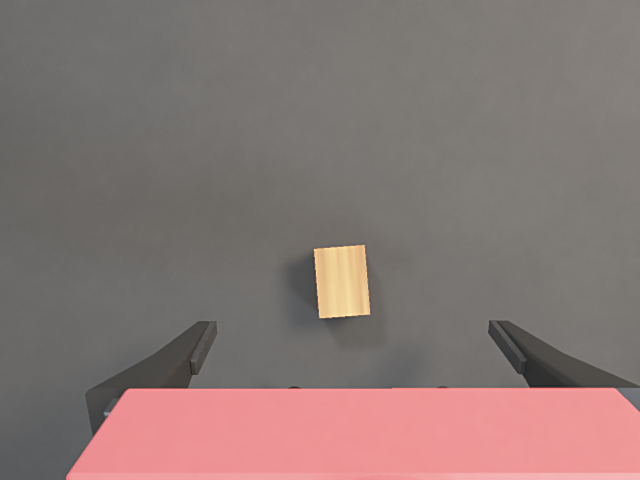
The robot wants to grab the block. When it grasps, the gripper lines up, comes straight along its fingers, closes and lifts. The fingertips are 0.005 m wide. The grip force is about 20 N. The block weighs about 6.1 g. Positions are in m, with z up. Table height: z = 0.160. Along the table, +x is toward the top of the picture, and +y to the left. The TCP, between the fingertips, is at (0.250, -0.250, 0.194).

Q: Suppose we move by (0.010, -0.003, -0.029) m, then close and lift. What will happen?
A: It's held firmly, and lifts cleanly.

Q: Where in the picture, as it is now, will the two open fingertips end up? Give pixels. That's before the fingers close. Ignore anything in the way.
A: (239, 293) and (468, 292)

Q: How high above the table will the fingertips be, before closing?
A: 0.006 m
